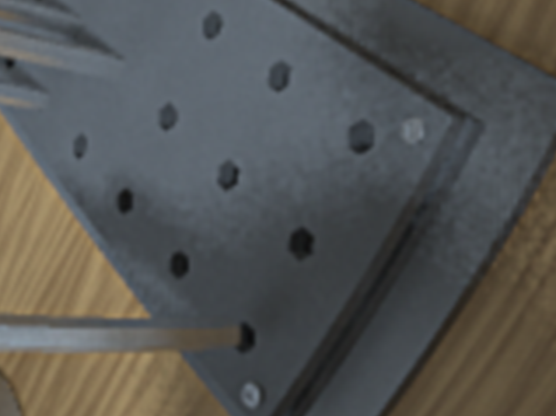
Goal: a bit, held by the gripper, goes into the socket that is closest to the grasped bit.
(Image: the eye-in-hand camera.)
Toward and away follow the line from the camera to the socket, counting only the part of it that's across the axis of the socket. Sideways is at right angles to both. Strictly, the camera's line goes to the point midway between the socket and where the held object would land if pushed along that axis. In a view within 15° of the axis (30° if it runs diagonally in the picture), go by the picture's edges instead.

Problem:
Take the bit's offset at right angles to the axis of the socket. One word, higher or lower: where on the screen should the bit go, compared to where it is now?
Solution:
lower
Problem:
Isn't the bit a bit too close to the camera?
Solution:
Yes
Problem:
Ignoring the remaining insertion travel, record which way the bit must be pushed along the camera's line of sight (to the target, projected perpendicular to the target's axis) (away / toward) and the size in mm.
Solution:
Away, 2.6 mm
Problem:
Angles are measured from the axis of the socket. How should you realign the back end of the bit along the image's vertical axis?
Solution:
Tilt it down
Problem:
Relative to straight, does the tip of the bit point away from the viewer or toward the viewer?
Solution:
toward
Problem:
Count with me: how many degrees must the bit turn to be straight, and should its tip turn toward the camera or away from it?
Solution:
8 degrees, away from the camera.
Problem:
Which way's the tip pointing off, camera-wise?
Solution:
Toward the camera.
